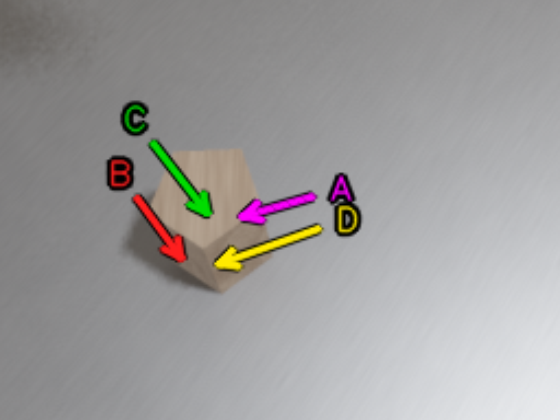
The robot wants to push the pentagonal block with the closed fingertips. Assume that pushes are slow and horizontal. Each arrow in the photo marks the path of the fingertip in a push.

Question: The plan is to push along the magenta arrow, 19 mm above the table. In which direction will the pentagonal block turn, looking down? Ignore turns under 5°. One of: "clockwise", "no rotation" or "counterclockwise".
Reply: no rotation
